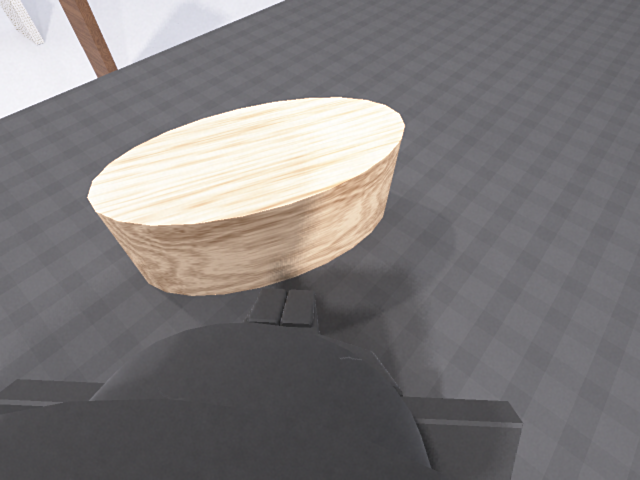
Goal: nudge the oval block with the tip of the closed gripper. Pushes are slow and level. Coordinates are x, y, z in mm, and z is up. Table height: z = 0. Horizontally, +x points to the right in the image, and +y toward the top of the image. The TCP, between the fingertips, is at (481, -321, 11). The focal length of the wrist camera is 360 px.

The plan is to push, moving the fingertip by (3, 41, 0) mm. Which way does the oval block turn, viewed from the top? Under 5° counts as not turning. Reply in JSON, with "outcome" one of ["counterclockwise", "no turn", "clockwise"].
{"outcome": "counterclockwise"}

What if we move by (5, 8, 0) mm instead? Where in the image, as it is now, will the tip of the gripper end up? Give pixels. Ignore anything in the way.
(305, 302)
